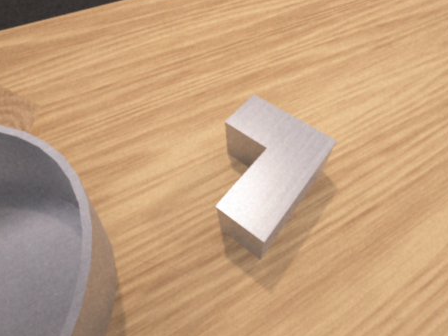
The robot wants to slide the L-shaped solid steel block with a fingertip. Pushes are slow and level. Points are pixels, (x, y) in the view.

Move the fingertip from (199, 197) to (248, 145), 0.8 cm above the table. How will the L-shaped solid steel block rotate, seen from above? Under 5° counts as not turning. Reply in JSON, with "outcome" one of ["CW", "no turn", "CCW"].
{"outcome": "CW"}
